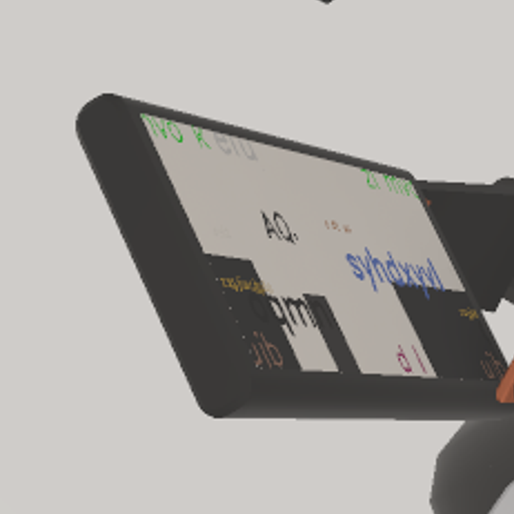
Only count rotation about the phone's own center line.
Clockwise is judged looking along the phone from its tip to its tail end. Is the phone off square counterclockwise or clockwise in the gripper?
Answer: clockwise
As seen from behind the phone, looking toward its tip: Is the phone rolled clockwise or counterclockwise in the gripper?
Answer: counterclockwise
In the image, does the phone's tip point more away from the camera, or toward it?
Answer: toward
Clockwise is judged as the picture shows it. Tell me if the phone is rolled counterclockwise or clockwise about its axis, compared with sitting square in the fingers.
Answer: clockwise
